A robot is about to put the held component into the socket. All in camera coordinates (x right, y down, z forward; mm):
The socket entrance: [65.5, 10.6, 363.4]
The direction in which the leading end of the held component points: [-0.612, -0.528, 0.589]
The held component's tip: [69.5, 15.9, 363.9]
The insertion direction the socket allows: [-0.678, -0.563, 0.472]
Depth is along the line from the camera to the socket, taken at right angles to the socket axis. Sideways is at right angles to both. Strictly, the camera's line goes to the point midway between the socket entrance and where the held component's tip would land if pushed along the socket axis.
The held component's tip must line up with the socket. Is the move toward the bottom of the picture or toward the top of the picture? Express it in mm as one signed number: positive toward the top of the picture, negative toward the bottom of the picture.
1.9
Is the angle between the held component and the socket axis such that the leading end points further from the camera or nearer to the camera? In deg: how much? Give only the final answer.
further, 7.9°
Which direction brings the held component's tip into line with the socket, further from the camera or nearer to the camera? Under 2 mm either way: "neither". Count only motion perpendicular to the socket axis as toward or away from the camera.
nearer
